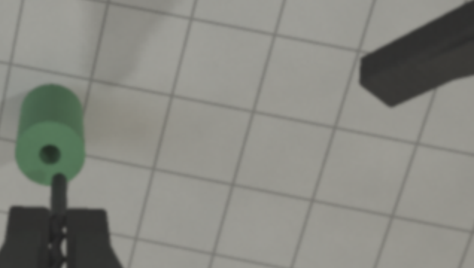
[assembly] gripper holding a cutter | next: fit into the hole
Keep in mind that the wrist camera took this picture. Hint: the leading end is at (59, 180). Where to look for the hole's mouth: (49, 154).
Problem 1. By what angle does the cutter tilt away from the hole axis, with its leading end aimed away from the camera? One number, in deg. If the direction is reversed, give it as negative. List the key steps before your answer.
Leading end at (59, 180)
30 mm back along its center line: (57, 237)
If it were straight, that would be at (58, 255)
The difference has a component of 17.8 px toward the camera
At about 4.41 px/mm, that's 17.8 / 4.41 = 4.0 mm
Its rear end leans asin(4.0 / 30) = 8° that way, so its leading end points away from the camera
=> +8
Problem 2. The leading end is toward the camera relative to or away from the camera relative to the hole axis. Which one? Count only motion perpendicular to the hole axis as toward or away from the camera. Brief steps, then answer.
Leading end at (59, 180), hole at (49, 154)
Gap along the axis ≈ 5.6 mm
Pushed straight in, it lands at (59, 168)
Its miss has a component of 13.1 px away from the camera
Scale that way ≈ 3.68 px/mm
Offset = 13.1 / 3.68 = 3.6 mm
=> Away
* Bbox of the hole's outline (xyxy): [39, 144, 60, 164]
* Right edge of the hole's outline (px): (60, 155)
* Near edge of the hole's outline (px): (50, 144)
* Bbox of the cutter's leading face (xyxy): [51, 172, 67, 187]
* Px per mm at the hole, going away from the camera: 3.7
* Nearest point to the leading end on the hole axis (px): (49, 166)
